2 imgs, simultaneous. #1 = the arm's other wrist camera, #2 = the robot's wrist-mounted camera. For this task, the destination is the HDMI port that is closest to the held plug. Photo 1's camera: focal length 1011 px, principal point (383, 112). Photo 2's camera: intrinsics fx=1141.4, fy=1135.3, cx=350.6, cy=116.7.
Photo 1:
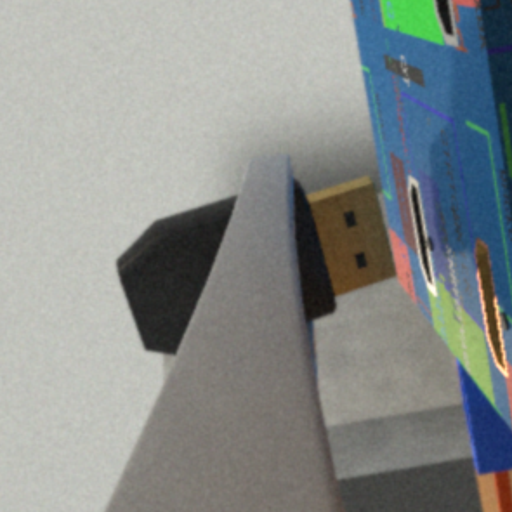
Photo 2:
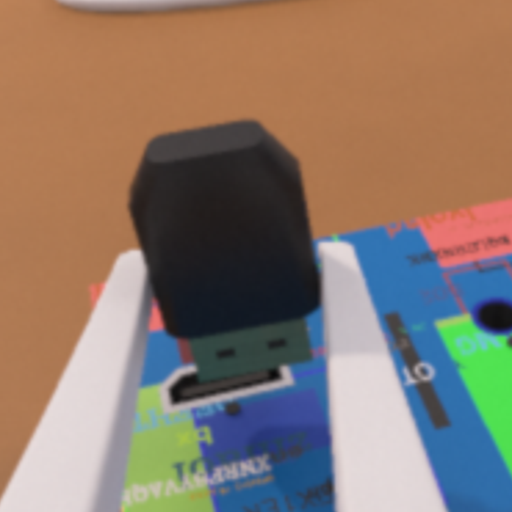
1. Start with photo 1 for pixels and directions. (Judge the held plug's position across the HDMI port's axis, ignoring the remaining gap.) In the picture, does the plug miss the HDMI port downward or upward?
It misses upward in the picture.
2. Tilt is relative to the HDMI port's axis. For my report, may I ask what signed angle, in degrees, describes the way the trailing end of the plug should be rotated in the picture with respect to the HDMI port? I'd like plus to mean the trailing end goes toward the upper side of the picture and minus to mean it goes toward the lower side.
+5°
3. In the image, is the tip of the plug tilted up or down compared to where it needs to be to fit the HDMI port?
up
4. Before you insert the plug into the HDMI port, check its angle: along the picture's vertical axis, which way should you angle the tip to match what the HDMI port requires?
Down
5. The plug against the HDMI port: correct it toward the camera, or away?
away
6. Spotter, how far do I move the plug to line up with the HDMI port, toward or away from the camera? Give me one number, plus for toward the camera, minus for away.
-4 mm
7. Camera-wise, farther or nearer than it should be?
Nearer
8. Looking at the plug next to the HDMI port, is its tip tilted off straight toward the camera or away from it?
Its tip is tilted off toward the camera.
